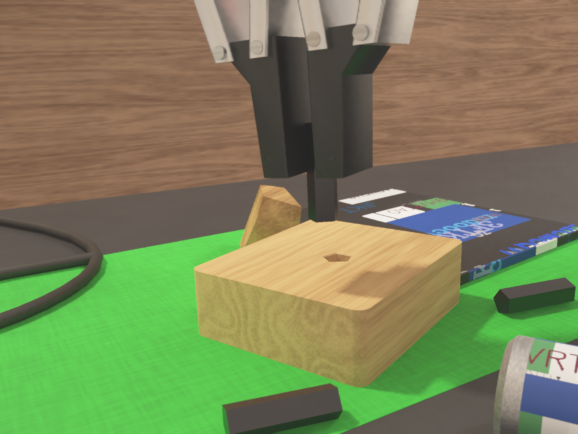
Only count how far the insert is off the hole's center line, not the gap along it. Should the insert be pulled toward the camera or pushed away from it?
pushed

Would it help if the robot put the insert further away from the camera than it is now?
Yes

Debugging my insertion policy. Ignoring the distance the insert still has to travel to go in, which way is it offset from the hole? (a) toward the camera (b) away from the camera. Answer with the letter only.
a

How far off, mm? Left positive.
4.9 mm

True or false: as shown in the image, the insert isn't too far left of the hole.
False
